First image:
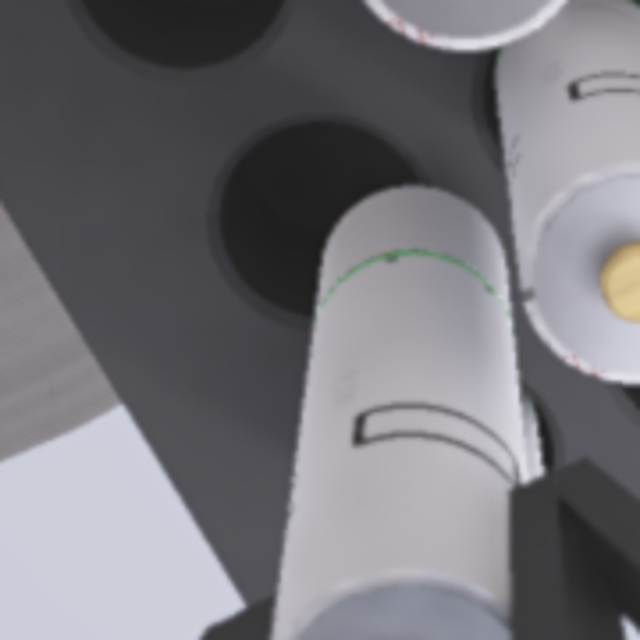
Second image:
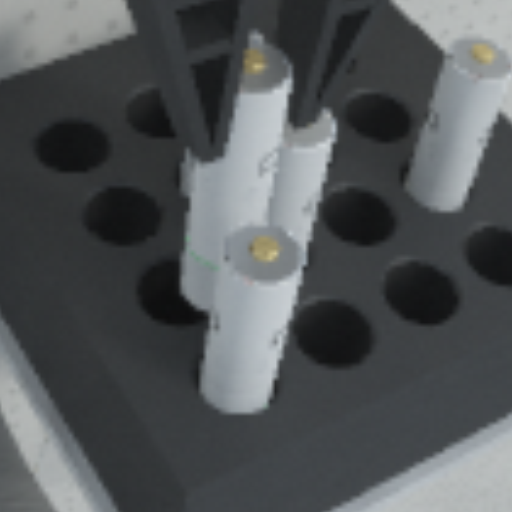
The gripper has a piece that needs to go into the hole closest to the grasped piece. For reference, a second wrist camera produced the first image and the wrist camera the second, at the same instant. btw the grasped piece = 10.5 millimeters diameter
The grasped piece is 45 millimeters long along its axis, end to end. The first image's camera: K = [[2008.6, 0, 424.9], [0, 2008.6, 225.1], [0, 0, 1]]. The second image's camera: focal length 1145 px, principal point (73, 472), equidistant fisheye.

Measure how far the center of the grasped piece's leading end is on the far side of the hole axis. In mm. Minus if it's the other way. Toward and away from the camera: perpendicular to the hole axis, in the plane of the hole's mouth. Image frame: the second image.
-1
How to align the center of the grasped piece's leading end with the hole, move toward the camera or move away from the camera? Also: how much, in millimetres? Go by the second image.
Away, 1 mm
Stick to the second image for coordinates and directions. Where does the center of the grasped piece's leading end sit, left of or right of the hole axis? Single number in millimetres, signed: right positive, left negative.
6
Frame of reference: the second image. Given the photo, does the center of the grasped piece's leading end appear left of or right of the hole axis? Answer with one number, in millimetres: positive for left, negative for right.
-6
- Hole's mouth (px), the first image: (323, 225)
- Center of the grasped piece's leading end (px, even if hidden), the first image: (414, 271)
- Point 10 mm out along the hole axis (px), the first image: (314, 287)
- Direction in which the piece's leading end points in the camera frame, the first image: [0.00, -0.34, 0.94]
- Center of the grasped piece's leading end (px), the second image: (215, 285)
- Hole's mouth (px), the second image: (177, 289)
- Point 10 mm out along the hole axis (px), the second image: (182, 248)
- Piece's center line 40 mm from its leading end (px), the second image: (246, 89)
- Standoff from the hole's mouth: 3 mm
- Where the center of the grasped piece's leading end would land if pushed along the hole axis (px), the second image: (213, 298)
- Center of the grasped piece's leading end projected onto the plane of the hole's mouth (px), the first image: (414, 251)
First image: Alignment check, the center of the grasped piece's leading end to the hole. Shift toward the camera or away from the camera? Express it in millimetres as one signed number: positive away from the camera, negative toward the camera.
-1
